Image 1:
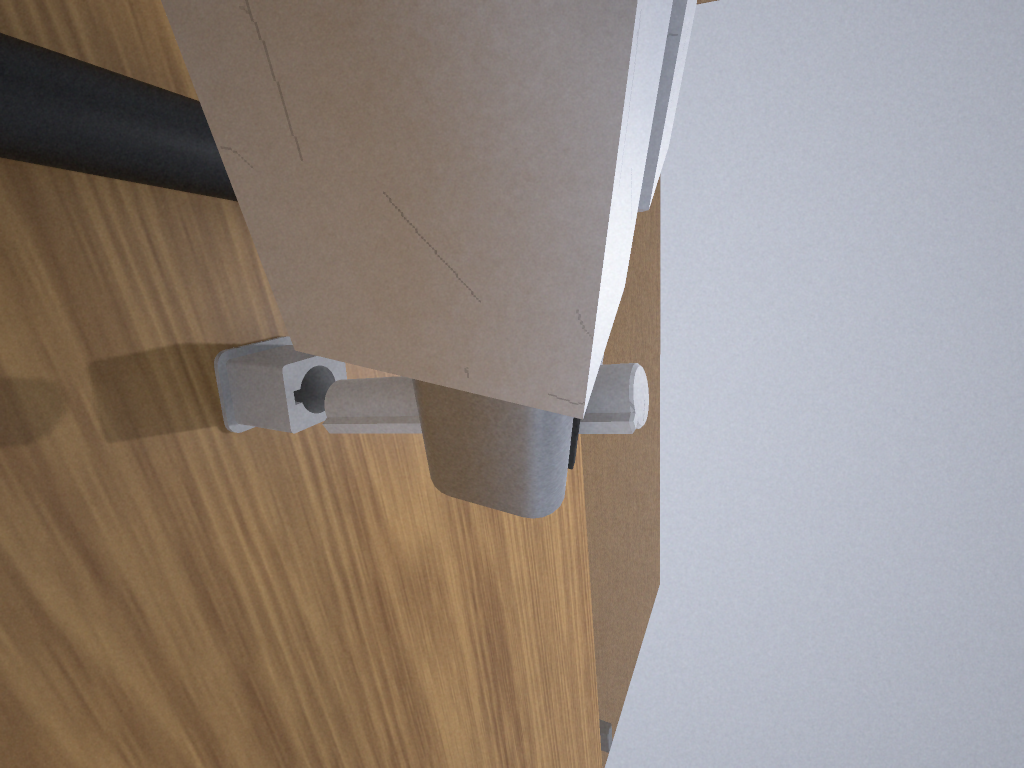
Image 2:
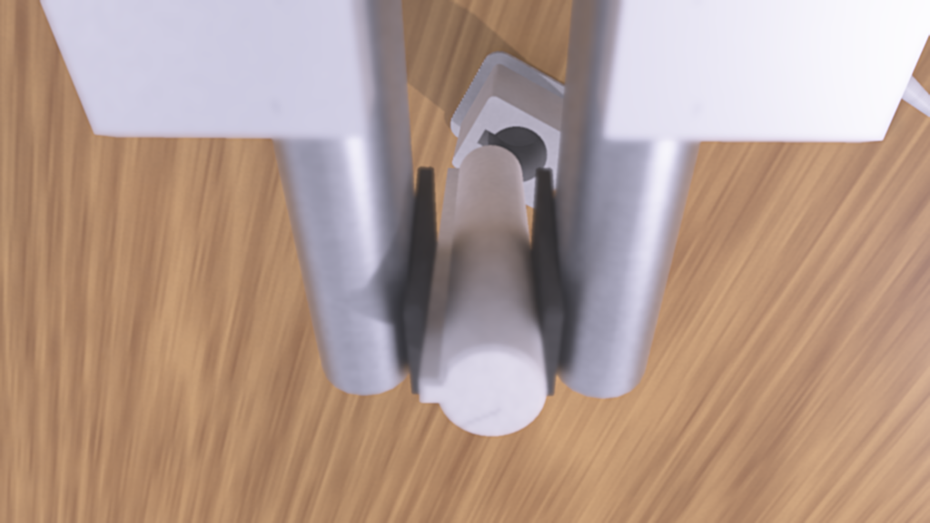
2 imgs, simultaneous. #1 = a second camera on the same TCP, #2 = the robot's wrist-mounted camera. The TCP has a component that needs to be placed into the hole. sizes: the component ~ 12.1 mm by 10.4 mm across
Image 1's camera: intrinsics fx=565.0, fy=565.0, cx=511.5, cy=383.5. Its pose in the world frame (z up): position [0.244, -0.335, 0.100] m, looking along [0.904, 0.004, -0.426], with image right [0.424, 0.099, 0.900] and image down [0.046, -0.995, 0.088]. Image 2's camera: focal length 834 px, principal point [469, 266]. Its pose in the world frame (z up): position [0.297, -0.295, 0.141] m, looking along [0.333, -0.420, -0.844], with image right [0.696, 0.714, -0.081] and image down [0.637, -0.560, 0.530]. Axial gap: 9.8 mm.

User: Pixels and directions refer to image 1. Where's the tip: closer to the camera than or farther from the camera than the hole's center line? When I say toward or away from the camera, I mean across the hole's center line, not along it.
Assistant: Closer
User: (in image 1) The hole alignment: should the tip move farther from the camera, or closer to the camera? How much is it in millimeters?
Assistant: Farther, 3 mm
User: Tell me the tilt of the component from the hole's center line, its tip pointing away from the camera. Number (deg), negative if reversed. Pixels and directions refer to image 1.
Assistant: 3
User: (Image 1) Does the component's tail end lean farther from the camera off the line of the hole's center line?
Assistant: No
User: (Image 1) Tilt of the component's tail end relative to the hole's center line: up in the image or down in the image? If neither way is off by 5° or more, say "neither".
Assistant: Up
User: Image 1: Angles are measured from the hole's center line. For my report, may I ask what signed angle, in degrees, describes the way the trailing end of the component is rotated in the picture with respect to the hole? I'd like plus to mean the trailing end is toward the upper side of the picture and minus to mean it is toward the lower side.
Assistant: +7°
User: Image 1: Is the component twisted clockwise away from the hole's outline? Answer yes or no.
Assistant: No
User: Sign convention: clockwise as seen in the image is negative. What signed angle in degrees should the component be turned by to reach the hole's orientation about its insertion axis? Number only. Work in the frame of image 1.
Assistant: -29
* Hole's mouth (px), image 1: [318, 389]
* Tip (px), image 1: [341, 404]
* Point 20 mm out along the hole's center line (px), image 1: [391, 398]
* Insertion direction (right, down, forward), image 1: [-0.90, -0.09, 0.43]
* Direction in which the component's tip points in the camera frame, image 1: [-0.89, 0.04, 0.46]
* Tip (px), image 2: [490, 175]
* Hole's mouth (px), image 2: [516, 155]
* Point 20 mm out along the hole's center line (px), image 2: [512, 209]
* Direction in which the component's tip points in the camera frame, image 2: [0.02, -0.43, 0.90]
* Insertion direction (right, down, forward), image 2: [0.08, -0.53, 0.84]
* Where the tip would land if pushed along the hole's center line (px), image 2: [493, 150]
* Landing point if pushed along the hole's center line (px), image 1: [306, 399]
